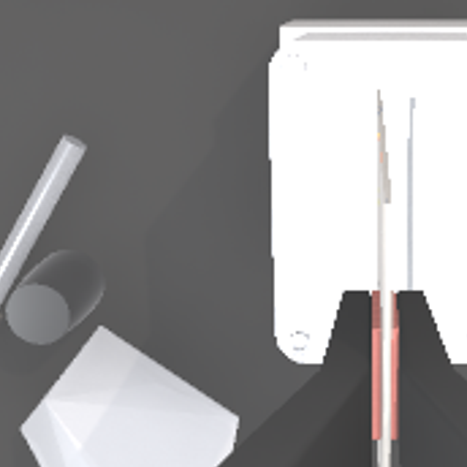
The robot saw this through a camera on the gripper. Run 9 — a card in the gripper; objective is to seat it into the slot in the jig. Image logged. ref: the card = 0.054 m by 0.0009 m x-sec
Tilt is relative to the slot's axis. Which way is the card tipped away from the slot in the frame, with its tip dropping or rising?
rising
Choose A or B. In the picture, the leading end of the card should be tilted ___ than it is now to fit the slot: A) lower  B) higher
A
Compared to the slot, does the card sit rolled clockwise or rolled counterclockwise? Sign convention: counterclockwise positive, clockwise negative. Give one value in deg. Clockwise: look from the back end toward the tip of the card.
0
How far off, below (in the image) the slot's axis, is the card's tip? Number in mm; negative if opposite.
-4.0
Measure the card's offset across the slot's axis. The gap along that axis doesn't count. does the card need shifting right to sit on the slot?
yes
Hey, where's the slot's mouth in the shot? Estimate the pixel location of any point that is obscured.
(410, 219)
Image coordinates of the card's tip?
(378, 223)
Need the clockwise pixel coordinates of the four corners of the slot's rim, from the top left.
(408, 100), (414, 100), (411, 331), (405, 331)
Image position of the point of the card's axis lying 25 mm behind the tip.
(379, 263)
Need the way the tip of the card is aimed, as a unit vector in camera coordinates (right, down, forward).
[0.00, -0.31, 0.95]
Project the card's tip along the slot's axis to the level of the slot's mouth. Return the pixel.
(377, 202)
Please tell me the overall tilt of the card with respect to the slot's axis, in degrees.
2
